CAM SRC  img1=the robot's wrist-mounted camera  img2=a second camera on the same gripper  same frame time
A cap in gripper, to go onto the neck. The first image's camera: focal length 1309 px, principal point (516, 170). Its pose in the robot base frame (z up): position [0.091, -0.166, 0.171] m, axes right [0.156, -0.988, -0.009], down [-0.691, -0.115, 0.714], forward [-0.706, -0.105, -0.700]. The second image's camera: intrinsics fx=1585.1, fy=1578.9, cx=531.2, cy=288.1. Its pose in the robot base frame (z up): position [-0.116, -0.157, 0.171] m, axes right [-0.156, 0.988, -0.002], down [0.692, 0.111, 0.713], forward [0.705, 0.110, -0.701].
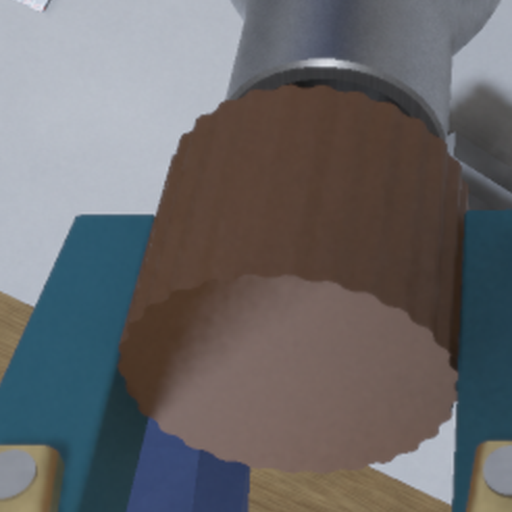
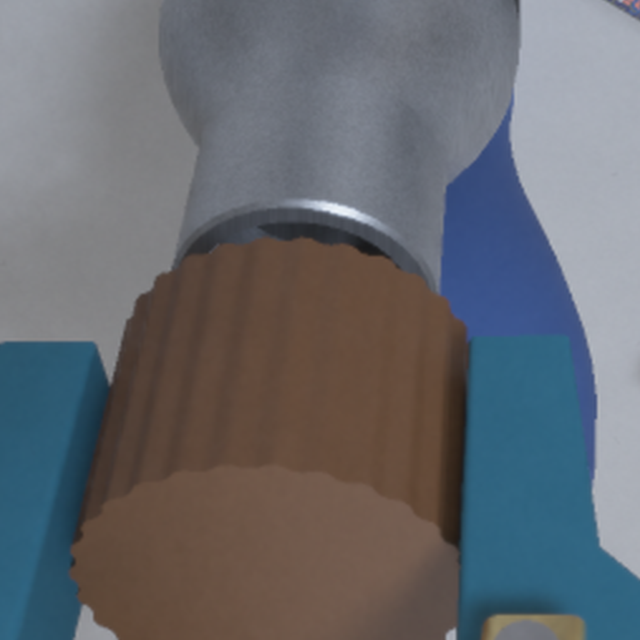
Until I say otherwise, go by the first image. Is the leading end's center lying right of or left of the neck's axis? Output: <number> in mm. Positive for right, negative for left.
-0.5

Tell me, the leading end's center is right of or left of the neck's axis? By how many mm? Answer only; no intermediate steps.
left, 0.5 mm

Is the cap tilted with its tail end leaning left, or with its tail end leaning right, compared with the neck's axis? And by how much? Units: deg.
left, 0.3°
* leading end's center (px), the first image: (320, 195)
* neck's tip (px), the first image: (332, 148)
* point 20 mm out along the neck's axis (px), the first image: (310, 293)
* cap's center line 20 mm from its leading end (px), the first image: (295, 352)
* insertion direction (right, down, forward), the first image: [0.01, -0.71, 0.70]
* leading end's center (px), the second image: (301, 363)
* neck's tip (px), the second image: (304, 301)
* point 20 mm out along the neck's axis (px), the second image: (279, 475)
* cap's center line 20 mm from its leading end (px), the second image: (276, 550)
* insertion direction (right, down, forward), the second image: [0.00, -0.71, 0.70]
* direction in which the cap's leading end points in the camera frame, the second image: [0.00, -0.71, 0.70]
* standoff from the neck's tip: 7.3 mm
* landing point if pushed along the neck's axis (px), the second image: (309, 304)
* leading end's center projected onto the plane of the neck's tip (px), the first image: (328, 146)

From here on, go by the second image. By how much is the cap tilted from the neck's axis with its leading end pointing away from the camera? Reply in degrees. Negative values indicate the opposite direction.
0.1

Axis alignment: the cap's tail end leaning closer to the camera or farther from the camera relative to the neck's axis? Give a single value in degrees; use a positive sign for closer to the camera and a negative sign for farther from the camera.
0.1
